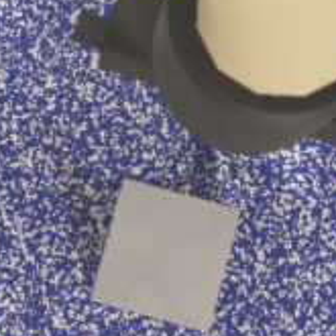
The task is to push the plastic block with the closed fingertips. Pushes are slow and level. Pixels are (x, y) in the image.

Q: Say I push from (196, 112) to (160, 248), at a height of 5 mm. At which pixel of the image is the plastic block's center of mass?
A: (162, 256)

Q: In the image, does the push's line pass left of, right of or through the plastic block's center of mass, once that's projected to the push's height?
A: Through it

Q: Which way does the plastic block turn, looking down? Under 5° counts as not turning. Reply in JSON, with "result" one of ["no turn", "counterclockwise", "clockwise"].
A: {"result": "no turn"}
